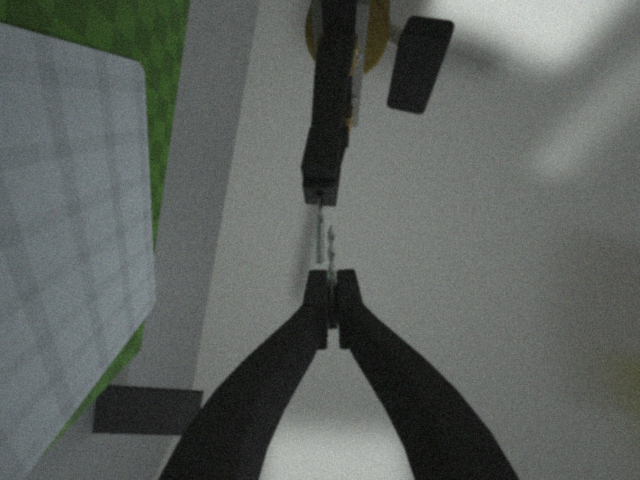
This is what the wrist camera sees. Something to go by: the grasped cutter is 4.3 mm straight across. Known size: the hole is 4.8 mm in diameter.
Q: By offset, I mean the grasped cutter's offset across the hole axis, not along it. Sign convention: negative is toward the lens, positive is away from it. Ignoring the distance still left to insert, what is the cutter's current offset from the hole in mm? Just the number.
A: 7

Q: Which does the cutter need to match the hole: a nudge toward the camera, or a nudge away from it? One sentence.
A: It needs a nudge toward the camera.

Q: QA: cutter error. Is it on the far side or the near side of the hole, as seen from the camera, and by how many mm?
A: Far side, 7 mm

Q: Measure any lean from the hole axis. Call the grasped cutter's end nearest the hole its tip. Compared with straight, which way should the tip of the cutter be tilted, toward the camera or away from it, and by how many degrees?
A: Toward the camera, 6°

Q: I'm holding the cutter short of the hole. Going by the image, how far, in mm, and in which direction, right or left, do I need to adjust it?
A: 6 mm, left

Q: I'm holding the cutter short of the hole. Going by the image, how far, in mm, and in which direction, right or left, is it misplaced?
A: 6 mm, right

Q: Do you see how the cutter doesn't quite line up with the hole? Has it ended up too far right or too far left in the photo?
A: It's ended up too far right.
